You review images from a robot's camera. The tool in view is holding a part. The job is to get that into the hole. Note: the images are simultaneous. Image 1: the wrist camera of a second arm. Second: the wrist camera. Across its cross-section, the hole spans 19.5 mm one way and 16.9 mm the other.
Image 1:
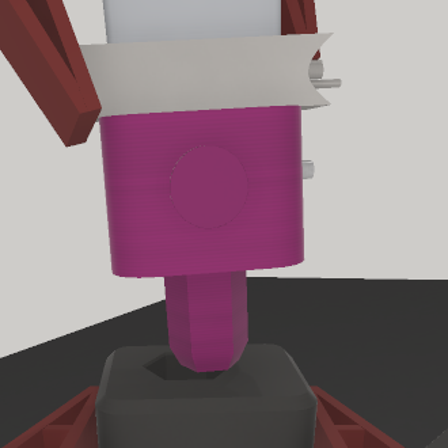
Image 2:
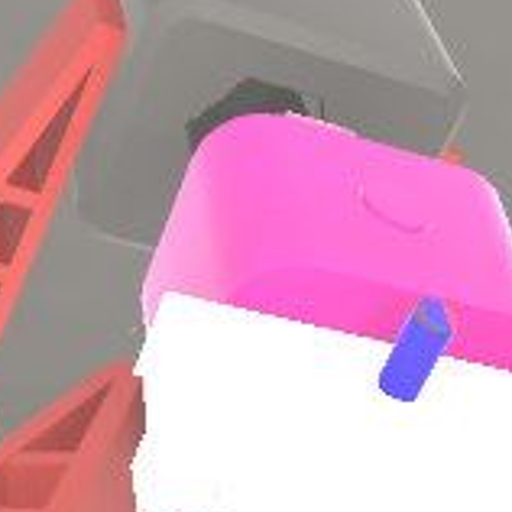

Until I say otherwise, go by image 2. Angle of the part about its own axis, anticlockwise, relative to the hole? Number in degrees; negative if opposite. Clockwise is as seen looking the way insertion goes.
2

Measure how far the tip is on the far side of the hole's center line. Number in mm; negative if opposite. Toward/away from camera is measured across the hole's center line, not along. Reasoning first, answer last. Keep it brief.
Image 2: tip at (296, 156), hole at (259, 145)
Image 1: tip at (210, 362), hole at (187, 365)
Let g be the gap along the axis, d the offset away from image 2's camera, and s the offset to the right in image 2
s ≈ 4.1 mm
In image 2 it looks 2.7 mm out along the axis: 0.54 g + 0.84 d - 0.02 s = 2.7
In image 1 it looks 0.7 mm out along the axis: 0.94 g - 0.26 d + 0.22 s = 0.7
Solving: g = 0.6 mm, d = 2.9 mm
=> 2.9

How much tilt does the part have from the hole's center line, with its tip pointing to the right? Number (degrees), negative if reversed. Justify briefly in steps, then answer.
Tip at (296, 156)
50 mm back along its center line: (358, 406)
If it were straight, that would be at (383, 411)
The difference has a component of 22.7 px to the left
At about 9.64 px/mm, that's 22.7 / 9.64 = 2.4 mm
Its back end leans asin(2.4 / 50) = 3° that way, so its tip points to the right
=> 3

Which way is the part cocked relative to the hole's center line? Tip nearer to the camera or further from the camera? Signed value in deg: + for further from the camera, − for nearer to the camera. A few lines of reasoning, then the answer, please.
If it were straight, the part would be seen about 34° from end-on
It's seen about 32° from end-on
Its back end leans 34 - 32 = 2° nearer to the camera, so its tip points further from the camera
=> 2
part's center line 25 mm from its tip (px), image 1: (203, 250)
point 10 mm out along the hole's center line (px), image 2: (272, 187)
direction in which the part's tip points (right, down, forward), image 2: [-0.14, -0.63, 0.76]
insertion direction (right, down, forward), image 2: [-0.19, -0.64, 0.74]
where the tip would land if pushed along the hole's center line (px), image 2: (295, 153)
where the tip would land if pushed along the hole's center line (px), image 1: (210, 364)

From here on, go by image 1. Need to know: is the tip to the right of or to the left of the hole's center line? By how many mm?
5.1 mm right
